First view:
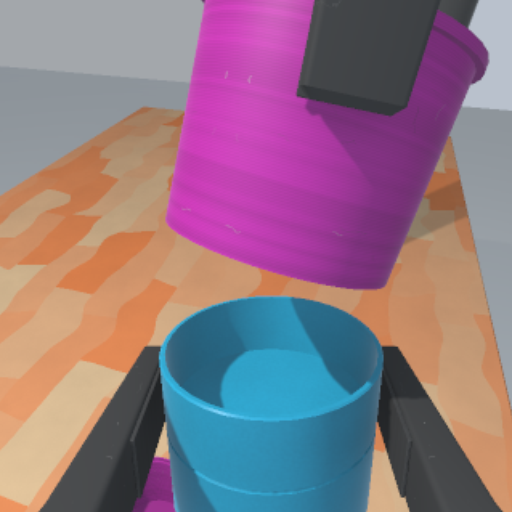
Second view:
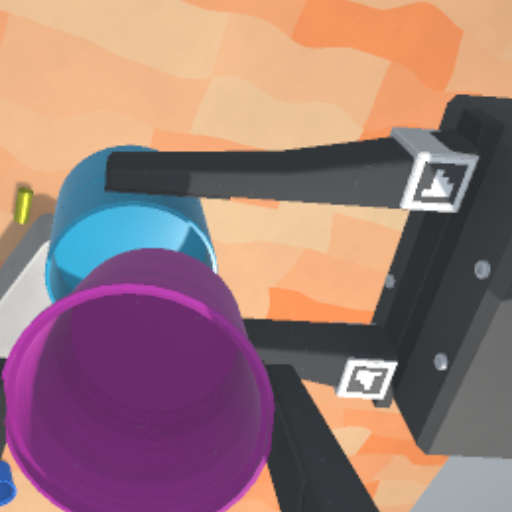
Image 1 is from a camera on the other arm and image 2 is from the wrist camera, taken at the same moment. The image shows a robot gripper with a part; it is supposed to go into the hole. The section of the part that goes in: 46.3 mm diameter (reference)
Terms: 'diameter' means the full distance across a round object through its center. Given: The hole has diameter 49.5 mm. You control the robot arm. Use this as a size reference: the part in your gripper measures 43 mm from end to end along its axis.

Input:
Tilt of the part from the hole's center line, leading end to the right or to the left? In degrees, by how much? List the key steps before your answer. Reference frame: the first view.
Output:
Leading end at (277, 247)
20 mm back along its center line: (305, 151)
If it were straight, that would be at (278, 149)
The difference has a component of 28.4 px to the right
At about 5.15 px/mm, that's 28.4 / 5.15 = 5.5 mm
Its tail end leans asin(5.5 / 20) = 16° that way, so its leading end points to the left
Answer: 16° left
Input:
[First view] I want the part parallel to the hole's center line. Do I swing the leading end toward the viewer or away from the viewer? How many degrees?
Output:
10° away
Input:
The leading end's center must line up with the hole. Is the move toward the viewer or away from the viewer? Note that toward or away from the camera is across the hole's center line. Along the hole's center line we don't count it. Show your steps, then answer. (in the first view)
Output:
The first view: leading end at (277, 247), hole at (271, 344)
The second view: leading end at (153, 333), hole at (131, 279)
Let g be the gap along the axis, d the offset away from the first view's camera, and s the offset to the right in the first view
s ≈ 1.2 mm
In the first view it looks 19.8 mm out along the axis: 0.85 g + 0.53 d = 19.8
In the second view it looks 5.2 mm across the axis (right is positive): -0.99 d + 0.11 s = 5.2
Solving: g = 26.5 mm, d = -5.1 mm
Answer: Away
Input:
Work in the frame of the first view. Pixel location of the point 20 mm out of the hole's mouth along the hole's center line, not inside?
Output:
(271, 266)
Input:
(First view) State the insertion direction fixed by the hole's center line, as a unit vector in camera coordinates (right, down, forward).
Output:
[-0.01, 0.92, 0.39]
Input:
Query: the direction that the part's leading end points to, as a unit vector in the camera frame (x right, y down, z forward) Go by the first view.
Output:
[-0.28, 0.94, 0.21]
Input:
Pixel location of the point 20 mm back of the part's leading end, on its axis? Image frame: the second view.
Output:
(145, 365)
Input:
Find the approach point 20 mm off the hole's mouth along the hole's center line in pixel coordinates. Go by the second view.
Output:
(133, 320)
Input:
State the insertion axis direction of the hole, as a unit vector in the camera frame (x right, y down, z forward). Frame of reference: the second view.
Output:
[-0.03, -0.53, 0.85]
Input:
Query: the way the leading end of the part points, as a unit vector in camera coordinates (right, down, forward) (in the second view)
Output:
[0.12, -0.26, 0.96]
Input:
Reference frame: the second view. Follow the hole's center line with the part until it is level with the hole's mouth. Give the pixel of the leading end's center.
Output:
(148, 277)
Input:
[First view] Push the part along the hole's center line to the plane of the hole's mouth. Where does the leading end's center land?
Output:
(276, 356)
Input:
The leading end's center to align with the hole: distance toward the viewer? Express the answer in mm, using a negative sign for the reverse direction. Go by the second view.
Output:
-0.5
